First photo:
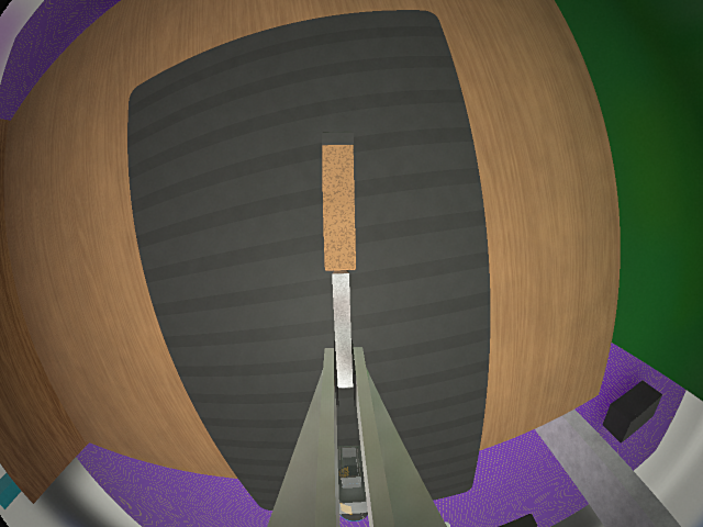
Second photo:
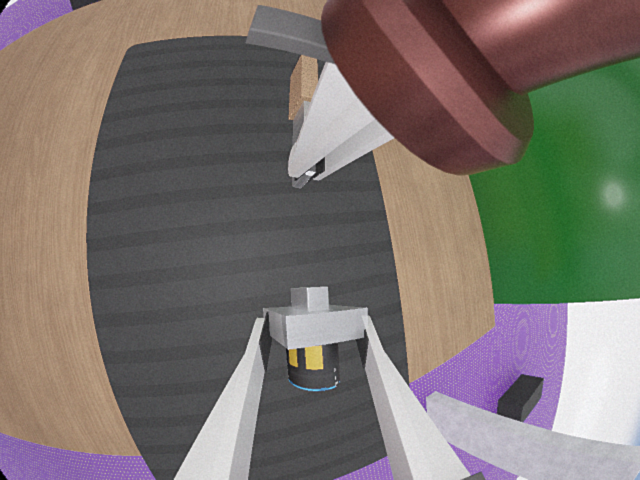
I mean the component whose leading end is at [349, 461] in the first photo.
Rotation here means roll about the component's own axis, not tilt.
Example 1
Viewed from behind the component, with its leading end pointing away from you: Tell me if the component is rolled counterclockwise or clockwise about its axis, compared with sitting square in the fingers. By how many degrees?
Clockwise, 22.0 degrees

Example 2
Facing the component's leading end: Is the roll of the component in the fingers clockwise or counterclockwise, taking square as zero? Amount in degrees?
Counterclockwise, 22.0 degrees
